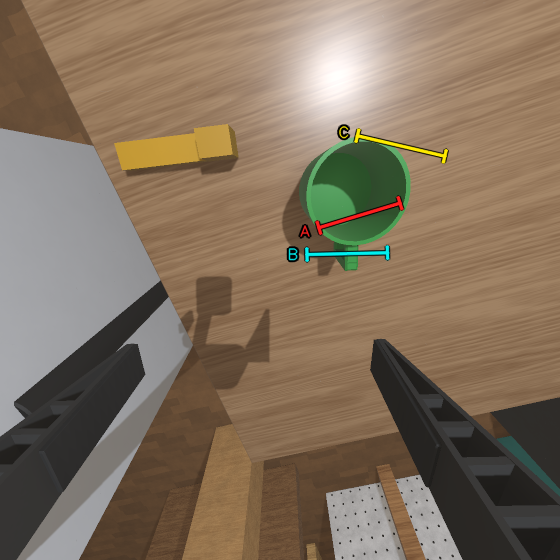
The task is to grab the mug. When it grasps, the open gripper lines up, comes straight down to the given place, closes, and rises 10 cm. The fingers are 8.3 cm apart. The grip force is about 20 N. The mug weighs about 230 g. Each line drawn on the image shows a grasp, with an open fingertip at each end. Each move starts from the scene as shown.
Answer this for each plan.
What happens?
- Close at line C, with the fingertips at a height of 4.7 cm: A finger hits the mug on the way in.
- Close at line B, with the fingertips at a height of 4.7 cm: It's held firmly, and lifts cleanly.
